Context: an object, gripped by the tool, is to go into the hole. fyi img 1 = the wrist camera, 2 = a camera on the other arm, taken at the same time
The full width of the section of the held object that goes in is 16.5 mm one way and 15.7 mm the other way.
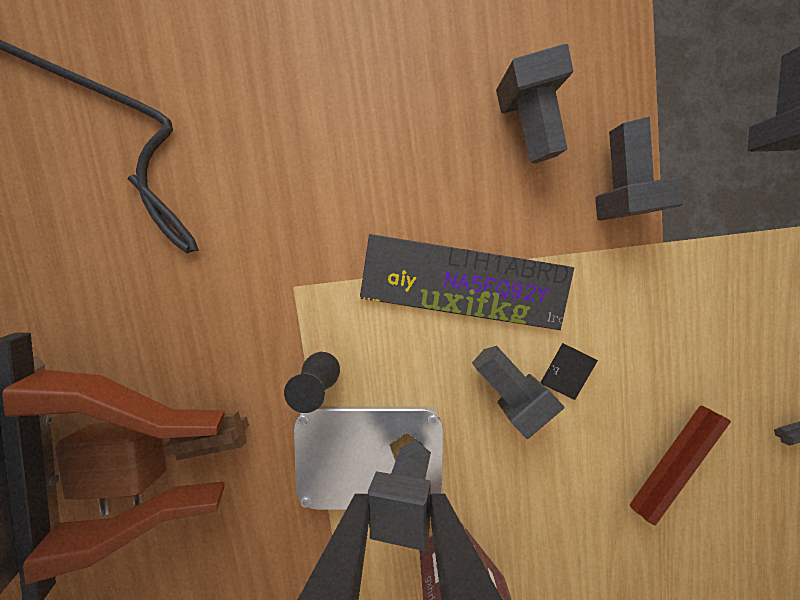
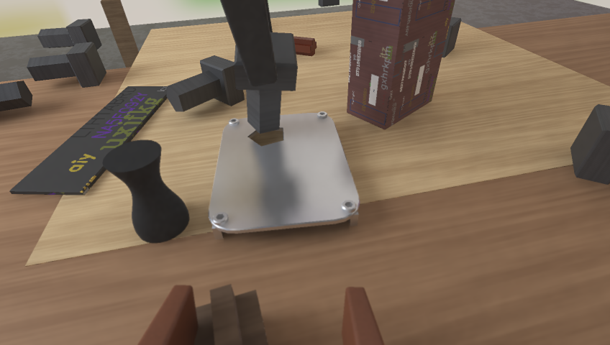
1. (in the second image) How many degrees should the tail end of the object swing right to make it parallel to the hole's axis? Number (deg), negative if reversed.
-6

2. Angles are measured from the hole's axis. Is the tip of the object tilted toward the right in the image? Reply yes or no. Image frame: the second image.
no

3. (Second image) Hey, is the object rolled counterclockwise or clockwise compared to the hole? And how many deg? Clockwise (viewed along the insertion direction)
0°

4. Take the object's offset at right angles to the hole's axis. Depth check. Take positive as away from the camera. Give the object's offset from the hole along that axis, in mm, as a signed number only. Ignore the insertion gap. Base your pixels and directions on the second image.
+4.7

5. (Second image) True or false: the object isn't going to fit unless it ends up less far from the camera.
True

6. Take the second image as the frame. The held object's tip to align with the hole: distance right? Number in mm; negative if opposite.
+0.4

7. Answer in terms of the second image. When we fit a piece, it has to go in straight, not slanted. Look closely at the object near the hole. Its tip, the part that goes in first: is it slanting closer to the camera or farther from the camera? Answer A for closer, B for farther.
B
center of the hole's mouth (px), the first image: (406, 450)
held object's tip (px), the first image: (415, 454)
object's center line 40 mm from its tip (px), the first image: (397, 519)
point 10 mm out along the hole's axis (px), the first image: (406, 461)
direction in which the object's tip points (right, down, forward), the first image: [0.23, -0.22, 0.95]
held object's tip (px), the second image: (265, 122)
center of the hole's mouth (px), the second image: (267, 135)
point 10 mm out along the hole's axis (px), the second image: (265, 117)
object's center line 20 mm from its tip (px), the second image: (265, 90)
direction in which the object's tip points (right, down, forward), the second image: [-0.10, 0.61, 0.78]
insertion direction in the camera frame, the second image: [0.03, 0.77, 0.63]
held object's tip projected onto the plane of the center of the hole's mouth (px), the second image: (266, 130)
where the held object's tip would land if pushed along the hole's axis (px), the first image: (415, 449)

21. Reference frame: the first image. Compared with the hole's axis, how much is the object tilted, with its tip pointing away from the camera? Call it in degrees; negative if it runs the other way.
-6

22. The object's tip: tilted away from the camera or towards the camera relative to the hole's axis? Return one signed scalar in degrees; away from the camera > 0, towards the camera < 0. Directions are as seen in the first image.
-6
